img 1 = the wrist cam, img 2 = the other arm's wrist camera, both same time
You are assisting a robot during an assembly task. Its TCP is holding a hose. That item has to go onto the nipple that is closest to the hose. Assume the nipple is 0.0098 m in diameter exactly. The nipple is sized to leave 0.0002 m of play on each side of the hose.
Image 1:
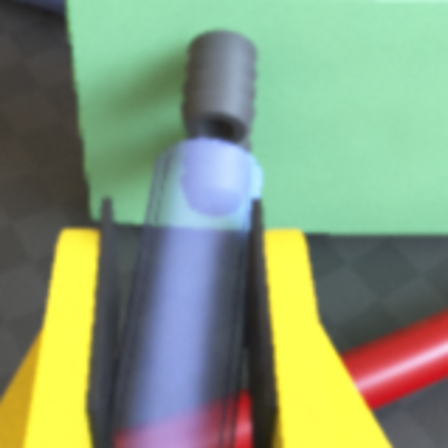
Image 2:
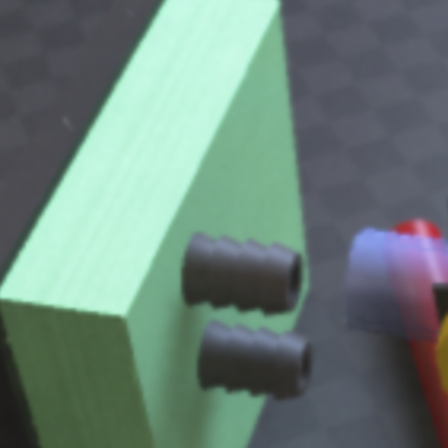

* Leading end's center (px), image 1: [207, 170]
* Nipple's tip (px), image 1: [216, 130]
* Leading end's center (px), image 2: [356, 279]
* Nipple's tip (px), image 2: [295, 282]
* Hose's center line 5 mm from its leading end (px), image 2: [395, 284]
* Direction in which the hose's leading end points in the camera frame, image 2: [-0.95, -0.15, 0.26]
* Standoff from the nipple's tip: 8.5 mm
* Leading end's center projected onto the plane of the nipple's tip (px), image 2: [292, 270]
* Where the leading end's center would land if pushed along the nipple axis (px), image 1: [212, 117]
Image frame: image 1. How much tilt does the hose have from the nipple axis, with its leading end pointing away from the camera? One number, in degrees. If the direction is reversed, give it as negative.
1
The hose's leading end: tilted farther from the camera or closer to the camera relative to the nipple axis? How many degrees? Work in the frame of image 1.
1° farther
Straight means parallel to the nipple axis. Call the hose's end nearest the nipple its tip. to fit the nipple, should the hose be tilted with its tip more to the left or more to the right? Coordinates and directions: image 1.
left
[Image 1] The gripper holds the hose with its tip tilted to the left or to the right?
The tip is tilted to the right.
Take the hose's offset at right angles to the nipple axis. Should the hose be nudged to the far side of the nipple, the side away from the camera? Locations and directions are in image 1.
Yes
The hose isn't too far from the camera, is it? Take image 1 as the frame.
No, it isn't.
